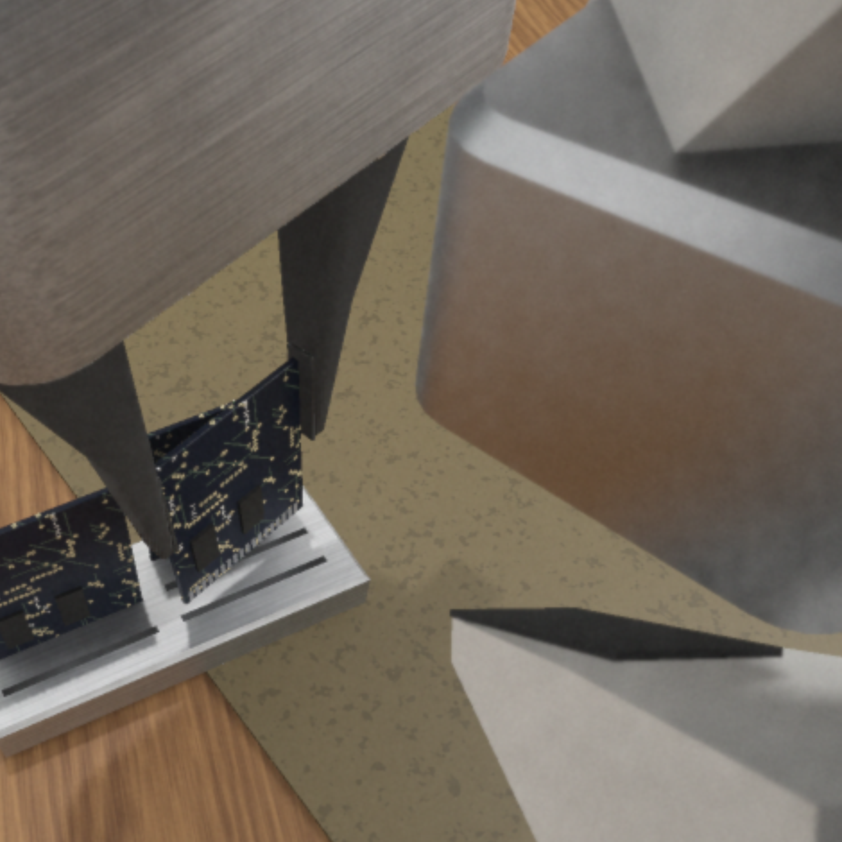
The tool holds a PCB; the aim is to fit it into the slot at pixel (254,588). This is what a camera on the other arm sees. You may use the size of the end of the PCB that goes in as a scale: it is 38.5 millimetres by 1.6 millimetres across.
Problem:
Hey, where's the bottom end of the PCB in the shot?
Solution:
(243, 553)
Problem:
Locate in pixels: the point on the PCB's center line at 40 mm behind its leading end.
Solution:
(227, 442)
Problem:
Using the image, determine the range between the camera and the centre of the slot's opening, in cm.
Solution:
20.0 cm
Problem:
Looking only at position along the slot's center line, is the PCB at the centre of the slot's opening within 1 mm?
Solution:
No
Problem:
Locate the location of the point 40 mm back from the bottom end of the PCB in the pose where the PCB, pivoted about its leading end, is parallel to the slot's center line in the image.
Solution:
(242, 436)
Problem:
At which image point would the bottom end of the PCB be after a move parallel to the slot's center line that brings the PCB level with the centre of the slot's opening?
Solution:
(244, 570)
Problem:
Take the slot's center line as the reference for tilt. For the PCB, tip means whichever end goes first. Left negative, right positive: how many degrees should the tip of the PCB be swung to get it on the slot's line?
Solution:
-4.1°
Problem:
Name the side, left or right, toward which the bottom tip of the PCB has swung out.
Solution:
right
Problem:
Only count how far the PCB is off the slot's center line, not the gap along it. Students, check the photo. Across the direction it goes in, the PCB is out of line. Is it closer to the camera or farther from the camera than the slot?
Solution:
Farther
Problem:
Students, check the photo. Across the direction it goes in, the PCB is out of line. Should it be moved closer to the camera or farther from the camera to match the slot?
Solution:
Closer
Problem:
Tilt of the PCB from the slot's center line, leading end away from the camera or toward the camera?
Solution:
Away
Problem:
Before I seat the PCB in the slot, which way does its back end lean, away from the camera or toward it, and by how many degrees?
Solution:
Toward the camera, by 2.1 degrees.
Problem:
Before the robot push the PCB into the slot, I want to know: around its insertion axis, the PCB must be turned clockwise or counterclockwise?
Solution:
Clockwise
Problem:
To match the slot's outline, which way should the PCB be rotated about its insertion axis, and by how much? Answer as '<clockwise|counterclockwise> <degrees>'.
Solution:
clockwise 17.2
